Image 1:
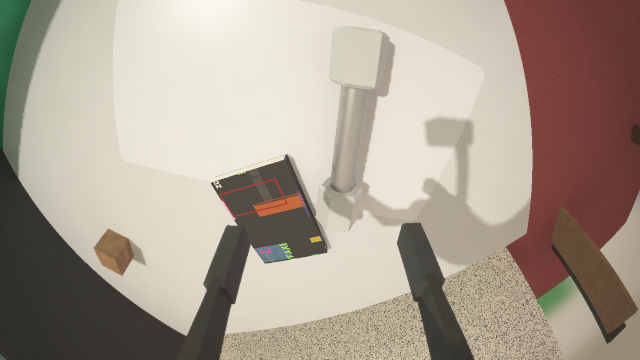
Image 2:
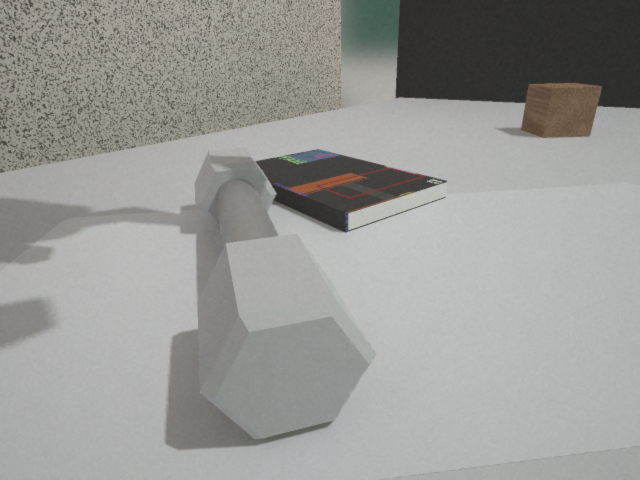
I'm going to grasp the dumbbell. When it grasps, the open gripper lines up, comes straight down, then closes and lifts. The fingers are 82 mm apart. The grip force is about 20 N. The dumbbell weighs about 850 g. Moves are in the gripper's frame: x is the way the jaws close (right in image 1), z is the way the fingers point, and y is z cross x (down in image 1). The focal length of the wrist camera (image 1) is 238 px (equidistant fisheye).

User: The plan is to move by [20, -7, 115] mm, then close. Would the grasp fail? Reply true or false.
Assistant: false

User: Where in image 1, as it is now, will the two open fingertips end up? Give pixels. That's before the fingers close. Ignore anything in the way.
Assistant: [299, 139] and [387, 138]
